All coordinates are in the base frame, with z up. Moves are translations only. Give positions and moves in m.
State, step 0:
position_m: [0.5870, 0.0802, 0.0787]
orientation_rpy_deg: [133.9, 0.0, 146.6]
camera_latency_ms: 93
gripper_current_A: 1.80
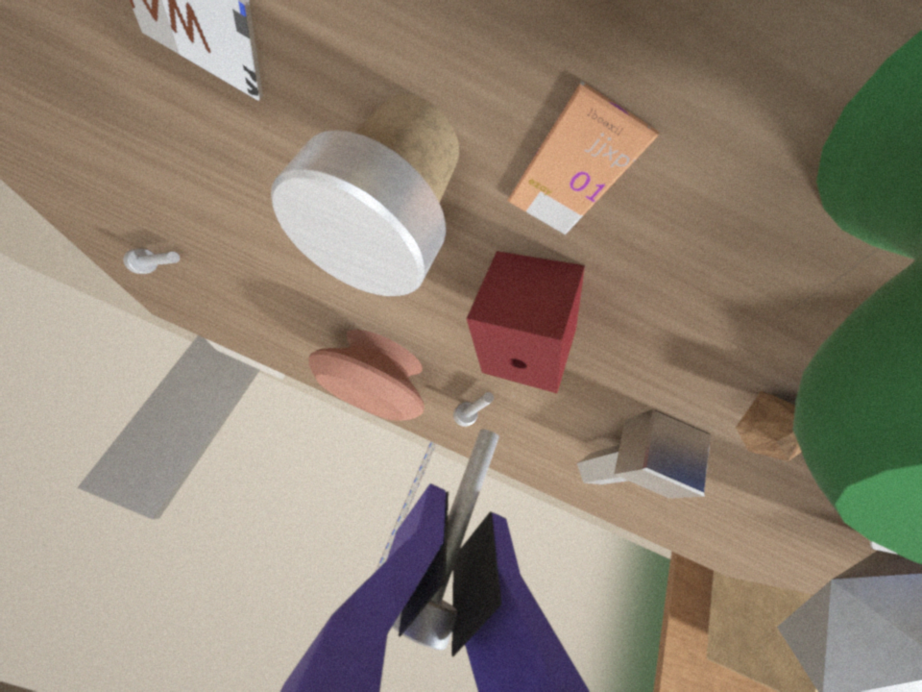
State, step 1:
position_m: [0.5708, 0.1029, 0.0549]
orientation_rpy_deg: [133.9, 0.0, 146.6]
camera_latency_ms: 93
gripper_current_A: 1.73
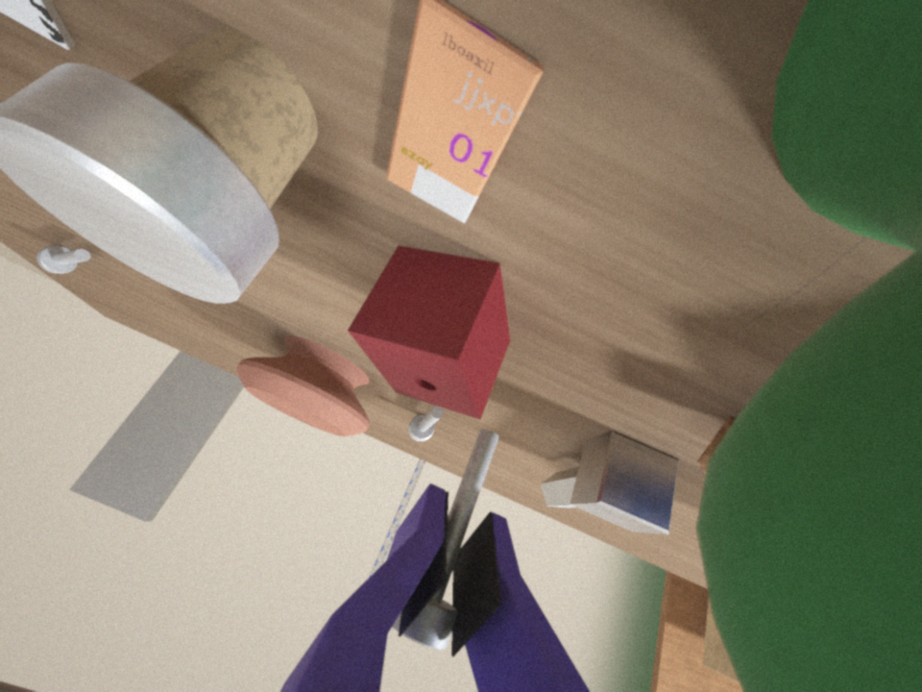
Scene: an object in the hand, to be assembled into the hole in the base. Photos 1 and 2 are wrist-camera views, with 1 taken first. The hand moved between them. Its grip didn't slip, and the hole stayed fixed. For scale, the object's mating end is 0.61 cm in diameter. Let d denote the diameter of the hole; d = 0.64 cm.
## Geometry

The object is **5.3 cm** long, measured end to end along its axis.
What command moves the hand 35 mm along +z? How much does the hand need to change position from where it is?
[0.0000, 0.0000, 0.0350]
